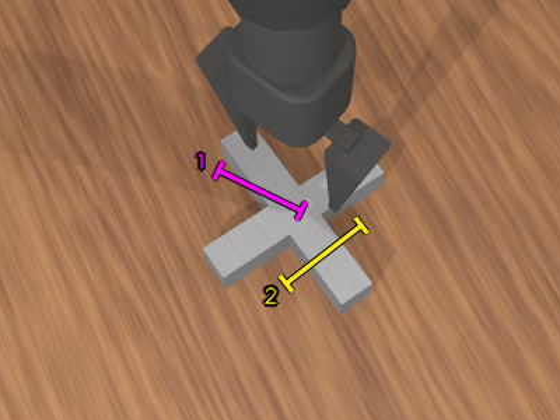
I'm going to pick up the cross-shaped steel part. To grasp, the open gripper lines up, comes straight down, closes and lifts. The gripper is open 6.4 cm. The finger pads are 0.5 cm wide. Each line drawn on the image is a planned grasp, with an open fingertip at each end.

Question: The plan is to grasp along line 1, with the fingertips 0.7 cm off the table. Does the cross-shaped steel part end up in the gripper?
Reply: No
